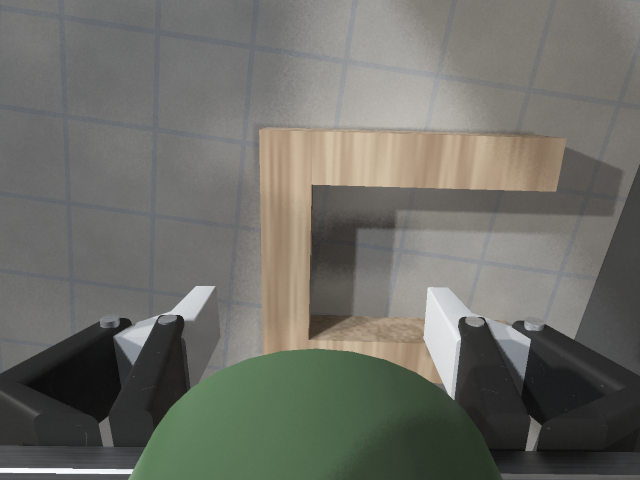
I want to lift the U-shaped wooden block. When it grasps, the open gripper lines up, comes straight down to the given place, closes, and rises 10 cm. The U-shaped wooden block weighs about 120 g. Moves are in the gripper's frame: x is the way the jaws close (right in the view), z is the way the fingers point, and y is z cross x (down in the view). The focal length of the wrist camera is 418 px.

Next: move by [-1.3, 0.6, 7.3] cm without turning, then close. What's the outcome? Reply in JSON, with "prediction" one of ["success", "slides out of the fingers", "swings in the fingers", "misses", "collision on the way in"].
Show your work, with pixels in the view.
Open fingertips: [228, 256] and [364, 256]
Their height above the table: 0.8 cm
Way in: clear.
The fingers overlap it by 1.8 cm from their tips.
Width at the pads: 2.2 cm
Once gripped, the pads press on it head-on.
Weight: about 120 g
Center of mass: [371, 259], 4.2 cm horizontally from the middle of where it's gripped
The pads can hold that.
Answer: {"prediction": "success"}

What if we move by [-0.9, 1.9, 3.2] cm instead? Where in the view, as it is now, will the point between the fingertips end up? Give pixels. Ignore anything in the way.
[301, 318]

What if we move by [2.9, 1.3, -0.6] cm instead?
[412, 357]

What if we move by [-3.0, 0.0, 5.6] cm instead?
[257, 255]

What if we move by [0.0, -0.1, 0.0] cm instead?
[321, 311]

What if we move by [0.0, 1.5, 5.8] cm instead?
[323, 283]

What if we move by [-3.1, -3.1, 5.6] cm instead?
[252, 188]

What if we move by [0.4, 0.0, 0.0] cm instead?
[333, 313]

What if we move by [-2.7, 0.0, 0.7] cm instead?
[244, 303]
